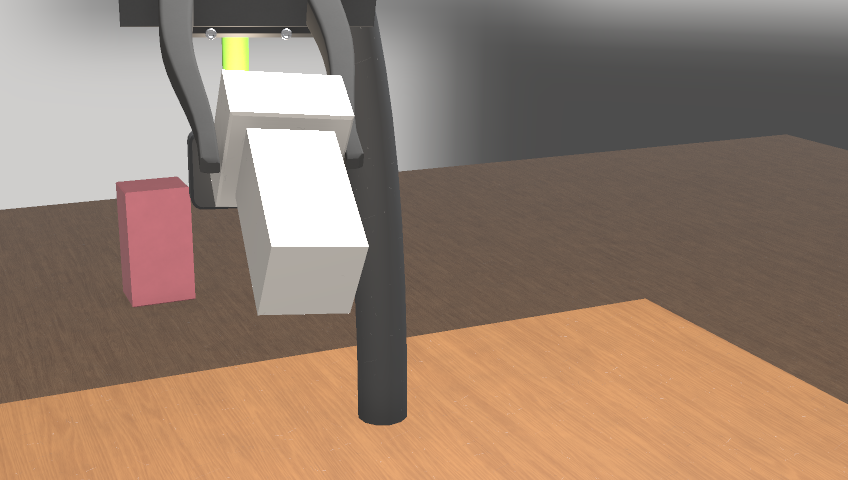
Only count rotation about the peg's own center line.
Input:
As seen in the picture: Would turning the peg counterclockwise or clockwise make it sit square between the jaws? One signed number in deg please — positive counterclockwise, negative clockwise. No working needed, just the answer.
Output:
6

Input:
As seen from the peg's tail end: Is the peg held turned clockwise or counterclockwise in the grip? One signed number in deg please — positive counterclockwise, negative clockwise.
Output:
6

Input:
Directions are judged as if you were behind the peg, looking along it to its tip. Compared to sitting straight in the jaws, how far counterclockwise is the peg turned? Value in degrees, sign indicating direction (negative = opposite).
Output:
6
